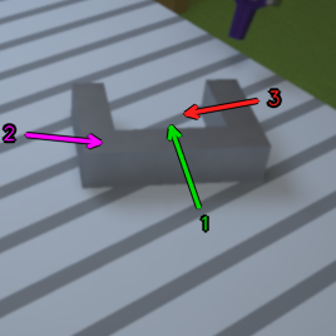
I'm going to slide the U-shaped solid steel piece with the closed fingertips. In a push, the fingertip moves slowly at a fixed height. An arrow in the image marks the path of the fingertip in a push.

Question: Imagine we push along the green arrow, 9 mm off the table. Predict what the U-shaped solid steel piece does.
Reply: It slides, and turns counterclockwise by about 35° (seen from above).
